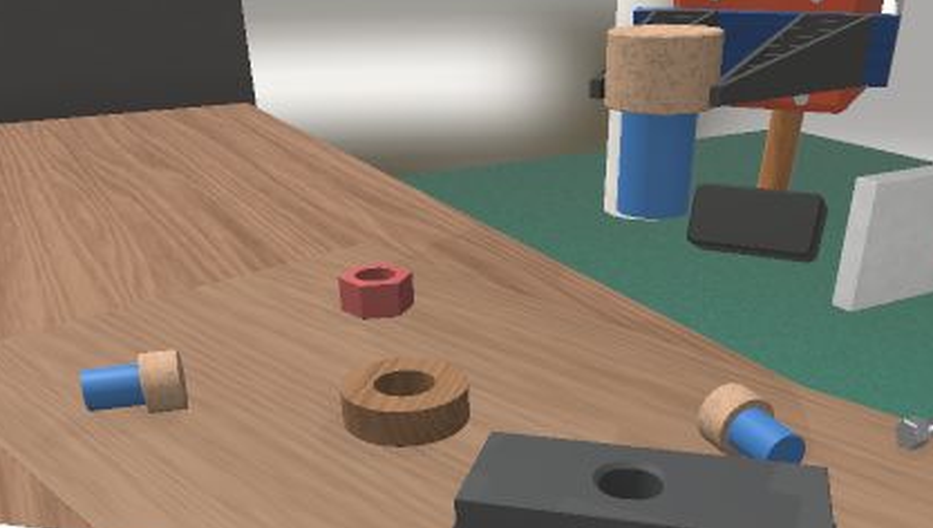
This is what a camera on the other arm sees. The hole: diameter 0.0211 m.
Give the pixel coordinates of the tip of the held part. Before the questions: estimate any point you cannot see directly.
(652, 209)
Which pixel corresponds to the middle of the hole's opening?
(630, 479)
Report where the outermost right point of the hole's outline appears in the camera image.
(664, 482)
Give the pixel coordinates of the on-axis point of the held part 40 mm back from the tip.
(664, 44)
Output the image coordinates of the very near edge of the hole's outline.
(629, 496)
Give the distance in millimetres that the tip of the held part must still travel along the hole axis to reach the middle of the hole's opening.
84.8 mm
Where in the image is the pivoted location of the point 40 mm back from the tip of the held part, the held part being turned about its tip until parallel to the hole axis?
(665, 44)
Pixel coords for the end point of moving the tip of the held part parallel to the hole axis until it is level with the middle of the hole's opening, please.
(630, 478)
